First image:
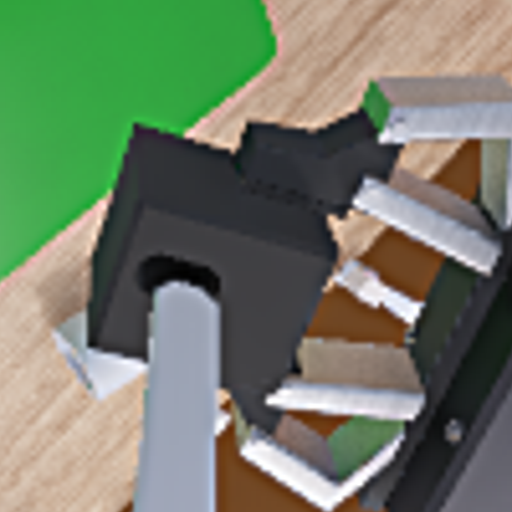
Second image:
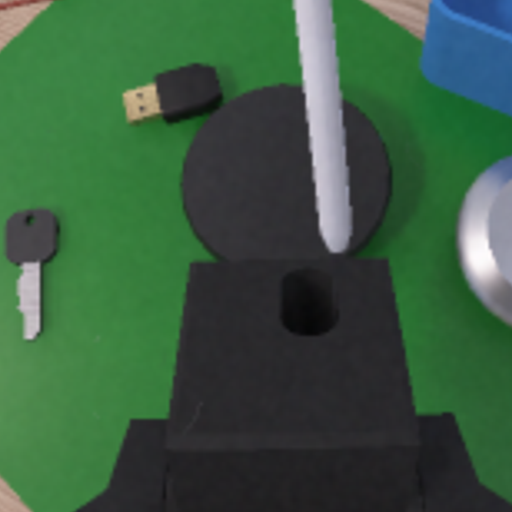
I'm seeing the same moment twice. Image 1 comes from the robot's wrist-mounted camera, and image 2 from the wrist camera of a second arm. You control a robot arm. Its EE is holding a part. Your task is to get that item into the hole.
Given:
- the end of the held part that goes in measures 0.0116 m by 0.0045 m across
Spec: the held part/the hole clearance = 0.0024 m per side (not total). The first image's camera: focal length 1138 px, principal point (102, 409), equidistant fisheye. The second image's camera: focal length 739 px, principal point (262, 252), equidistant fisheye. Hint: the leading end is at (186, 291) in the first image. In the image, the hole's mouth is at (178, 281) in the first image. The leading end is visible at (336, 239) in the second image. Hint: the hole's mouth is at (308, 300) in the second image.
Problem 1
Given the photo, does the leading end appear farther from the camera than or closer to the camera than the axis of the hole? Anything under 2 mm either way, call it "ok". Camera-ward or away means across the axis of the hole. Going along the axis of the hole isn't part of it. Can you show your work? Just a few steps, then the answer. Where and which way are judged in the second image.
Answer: The second image: leading end at (336, 239), hole at (308, 300)
The first image: leading end at (186, 291), hole at (178, 281)
Let g be the gap along the axis, d the offset away from the second image's camera, and s the offset to the right in the second image
s ≈ 4.2 mm
In the second image it looks 9.1 mm out along the axis: 0.75 g + 0.66 d - 0.02 s = 9.1
In the first image it looks 1.3 mm across the axis (right is positive): -0.89 d + 0.45 s = 1.3
Solving: g = 11.7 mm, d = 0.7 mm
Final answer: ok
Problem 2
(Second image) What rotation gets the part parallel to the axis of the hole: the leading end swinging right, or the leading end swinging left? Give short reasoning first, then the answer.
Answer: Leading end at (336, 239)
30 mm back along its center line: (317, 46)
If it were straight, that would be at (339, 50)
The difference has a component of 22.7 px left
At about 7.79 px/mm, that's 22.7 / 7.79 = 2.9 mm
Its back end leans asin(2.9 / 30) = 6° that way, so its leading end points right
Final answer: Left
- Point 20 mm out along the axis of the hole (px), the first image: (183, 335)
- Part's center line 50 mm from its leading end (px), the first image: (175, 481)
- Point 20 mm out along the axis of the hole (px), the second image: (308, 194)
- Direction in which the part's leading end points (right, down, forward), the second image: [0.13, 0.82, 0.56]
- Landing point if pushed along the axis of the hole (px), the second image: (334, 298)
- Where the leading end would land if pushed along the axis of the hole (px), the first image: (183, 261)
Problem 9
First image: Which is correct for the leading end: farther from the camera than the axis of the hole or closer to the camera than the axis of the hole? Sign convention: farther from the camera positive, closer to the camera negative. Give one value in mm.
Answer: -4.0
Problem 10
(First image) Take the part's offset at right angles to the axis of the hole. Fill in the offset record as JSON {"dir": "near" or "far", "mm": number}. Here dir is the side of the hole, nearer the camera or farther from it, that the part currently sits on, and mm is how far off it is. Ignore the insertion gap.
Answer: {"dir": "near", "mm": 4.0}
